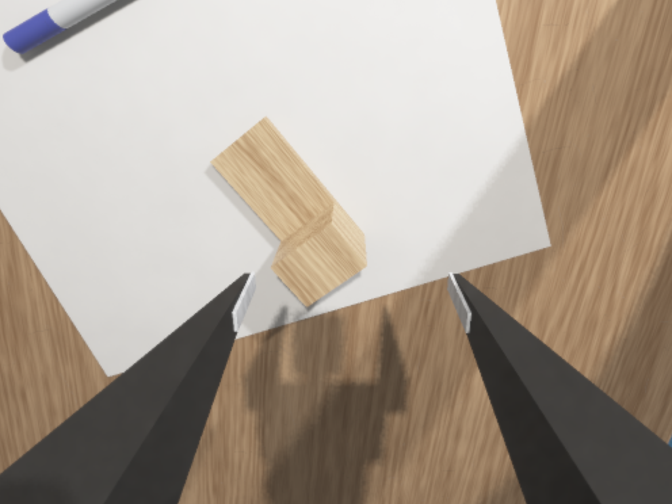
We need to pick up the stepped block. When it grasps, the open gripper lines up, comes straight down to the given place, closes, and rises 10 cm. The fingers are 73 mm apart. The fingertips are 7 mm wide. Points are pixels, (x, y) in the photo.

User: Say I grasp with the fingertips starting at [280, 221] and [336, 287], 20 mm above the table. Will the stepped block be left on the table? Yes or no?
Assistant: No
